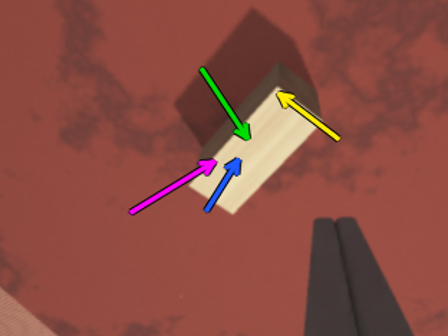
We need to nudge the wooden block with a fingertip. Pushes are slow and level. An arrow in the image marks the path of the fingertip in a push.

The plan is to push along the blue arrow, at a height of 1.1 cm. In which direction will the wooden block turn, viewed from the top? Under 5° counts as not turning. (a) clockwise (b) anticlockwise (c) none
c
